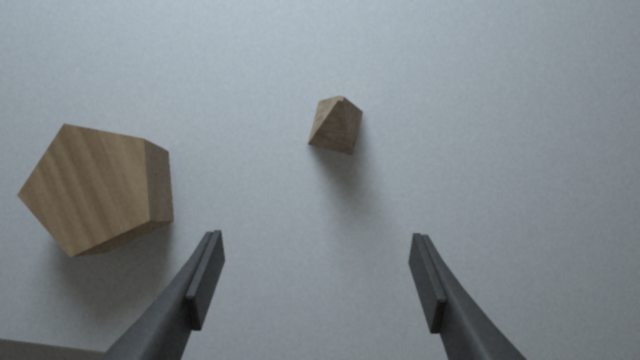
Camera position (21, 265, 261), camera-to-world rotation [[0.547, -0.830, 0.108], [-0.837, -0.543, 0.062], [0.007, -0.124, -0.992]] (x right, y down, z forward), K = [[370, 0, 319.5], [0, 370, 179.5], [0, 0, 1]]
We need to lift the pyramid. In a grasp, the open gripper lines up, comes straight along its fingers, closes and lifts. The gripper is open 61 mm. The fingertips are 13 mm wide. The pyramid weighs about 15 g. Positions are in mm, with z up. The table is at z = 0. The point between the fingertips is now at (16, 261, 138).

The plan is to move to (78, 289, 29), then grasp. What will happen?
It's held firmly, and lifts cleanly.
